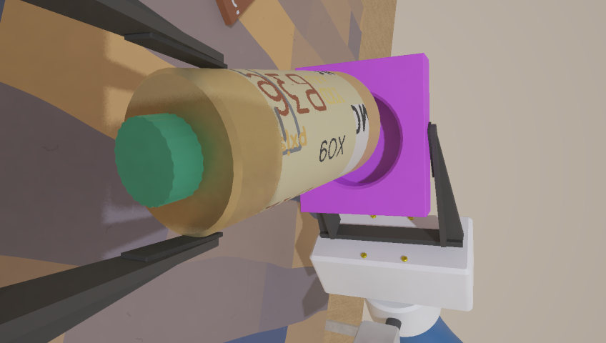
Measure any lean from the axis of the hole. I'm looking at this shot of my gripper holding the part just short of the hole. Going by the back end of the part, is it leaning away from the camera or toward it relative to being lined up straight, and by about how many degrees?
Away from the camera, 8.5°
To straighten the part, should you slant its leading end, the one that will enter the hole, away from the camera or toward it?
away
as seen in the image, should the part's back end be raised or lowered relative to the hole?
it should be raised.
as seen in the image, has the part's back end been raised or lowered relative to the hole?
it's been lowered.
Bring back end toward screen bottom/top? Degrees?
Toward screen top, 6.9°
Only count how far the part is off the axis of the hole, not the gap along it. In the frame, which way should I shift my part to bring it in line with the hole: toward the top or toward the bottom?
bottom
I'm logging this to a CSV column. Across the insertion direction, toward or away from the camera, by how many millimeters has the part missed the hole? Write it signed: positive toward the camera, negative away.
-1.4
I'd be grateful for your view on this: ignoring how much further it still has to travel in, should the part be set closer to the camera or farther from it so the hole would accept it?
closer
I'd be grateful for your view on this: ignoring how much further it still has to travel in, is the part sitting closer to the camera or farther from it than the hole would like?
farther
